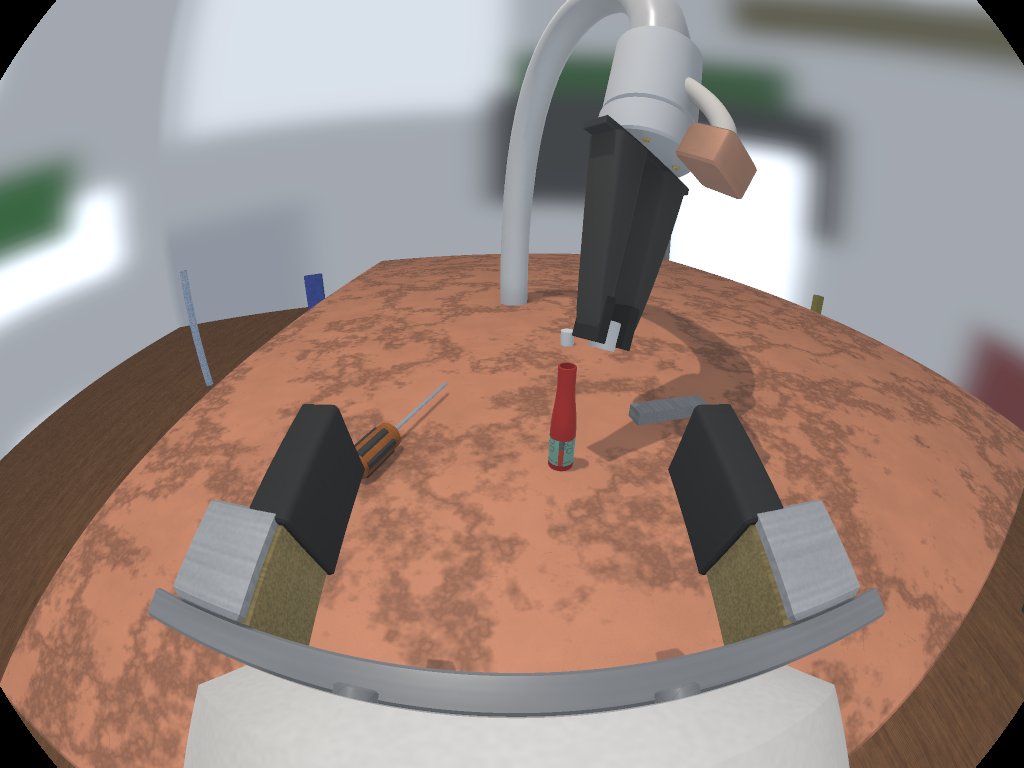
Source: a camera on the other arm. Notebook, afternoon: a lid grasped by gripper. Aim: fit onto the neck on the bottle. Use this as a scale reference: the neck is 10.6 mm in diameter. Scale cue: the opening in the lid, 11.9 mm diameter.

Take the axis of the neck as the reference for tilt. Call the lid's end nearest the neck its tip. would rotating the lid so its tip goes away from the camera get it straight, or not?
yes
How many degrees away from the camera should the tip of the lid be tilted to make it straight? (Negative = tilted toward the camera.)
19.0°
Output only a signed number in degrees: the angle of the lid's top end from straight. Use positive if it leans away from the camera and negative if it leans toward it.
19.0
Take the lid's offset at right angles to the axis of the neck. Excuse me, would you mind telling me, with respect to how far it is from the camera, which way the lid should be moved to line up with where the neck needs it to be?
Nearer the camera
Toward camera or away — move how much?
19.4 mm toward the camera.
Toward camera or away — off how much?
19.4 mm away from the camera.
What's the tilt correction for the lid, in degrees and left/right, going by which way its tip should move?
10.3° right
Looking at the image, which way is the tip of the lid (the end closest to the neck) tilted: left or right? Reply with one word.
left
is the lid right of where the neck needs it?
yes
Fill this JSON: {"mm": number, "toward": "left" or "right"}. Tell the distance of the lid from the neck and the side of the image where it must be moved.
{"mm": 18.5, "toward": "left"}
